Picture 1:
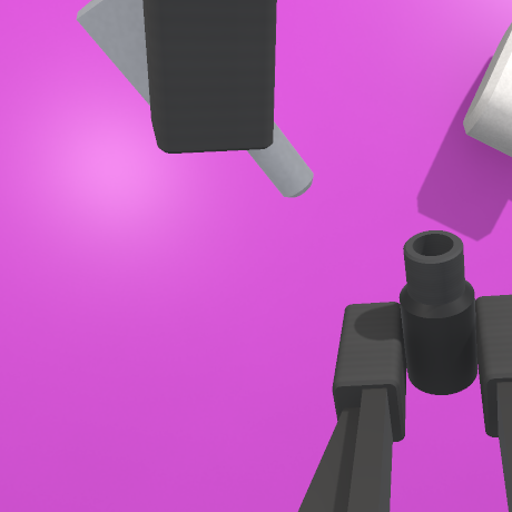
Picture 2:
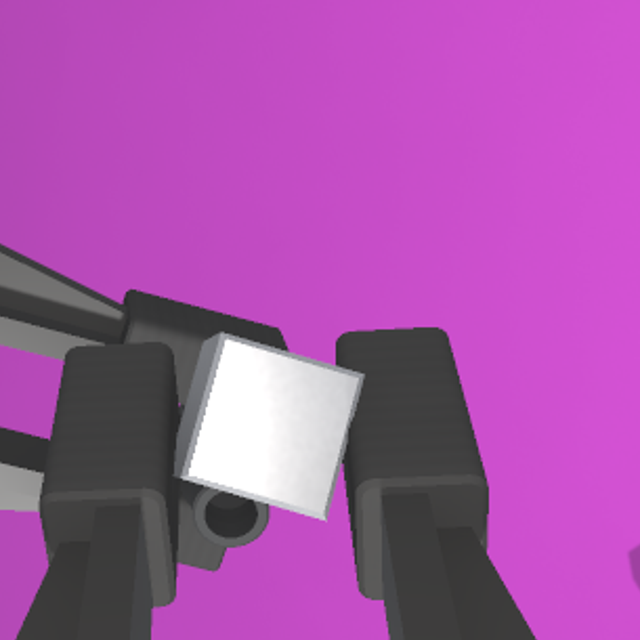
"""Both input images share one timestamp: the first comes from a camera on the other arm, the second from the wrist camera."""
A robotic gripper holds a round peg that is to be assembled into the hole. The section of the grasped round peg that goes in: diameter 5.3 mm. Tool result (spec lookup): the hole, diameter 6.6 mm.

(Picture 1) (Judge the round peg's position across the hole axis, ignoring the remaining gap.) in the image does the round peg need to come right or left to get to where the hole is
right
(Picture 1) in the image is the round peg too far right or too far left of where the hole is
too far left
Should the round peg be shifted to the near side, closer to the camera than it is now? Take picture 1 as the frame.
No
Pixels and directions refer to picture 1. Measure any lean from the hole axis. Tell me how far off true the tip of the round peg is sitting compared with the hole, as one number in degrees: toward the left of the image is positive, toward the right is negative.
-26°
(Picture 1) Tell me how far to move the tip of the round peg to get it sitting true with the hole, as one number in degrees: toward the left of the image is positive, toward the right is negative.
26°
